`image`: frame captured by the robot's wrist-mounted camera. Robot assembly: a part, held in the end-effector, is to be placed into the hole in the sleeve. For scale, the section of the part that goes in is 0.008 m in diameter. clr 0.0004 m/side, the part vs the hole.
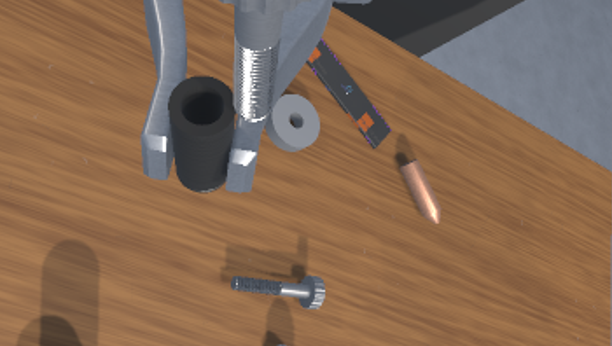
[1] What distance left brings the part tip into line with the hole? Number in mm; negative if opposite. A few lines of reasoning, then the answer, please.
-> Tip at (252, 105), hole at (202, 105)
Gap along the axis ≈ 0.3 mm
Pushed straight in, it lands at (252, 105)
Its miss has a component of 50.1 px right
Scale that way ≈ 4.92 px/mm
Offset = 50.1 / 4.92 = 10.2 mm
Final answer: 10.2
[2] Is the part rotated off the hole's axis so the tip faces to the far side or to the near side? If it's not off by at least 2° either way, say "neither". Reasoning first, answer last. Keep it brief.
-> Tip at (252, 105)
30 mm back along its center line: (258, 25)
If it were straight, that would be at (263, 26)
The difference has a component of 0.3 px to the far side
At about 5.19 px/mm, that's 0.3 / 5.19 = 0.1 mm
Its tail end leans asin(0.1 / 30) = 0° that way
Final answer: neither
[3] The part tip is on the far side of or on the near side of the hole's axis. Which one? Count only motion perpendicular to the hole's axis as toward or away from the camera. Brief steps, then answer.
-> Tip at (252, 105), hole at (202, 105)
Gap along the axis ≈ 0.3 mm
Pushed straight in, it lands at (252, 105)
Its miss has a component of 3.2 px to the far side
Scale that way ≈ 4.4 px/mm
Offset = 3.2 / 4.4 = 0.7 mm
Final answer: Far side
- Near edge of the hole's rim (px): (200, 125)
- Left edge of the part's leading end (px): (234, 104)
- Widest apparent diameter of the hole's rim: 44 px
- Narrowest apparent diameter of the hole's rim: 39 px
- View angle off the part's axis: 26°
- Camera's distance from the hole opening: 13.8 cm
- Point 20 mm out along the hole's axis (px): (201, 56)
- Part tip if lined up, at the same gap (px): (202, 104)
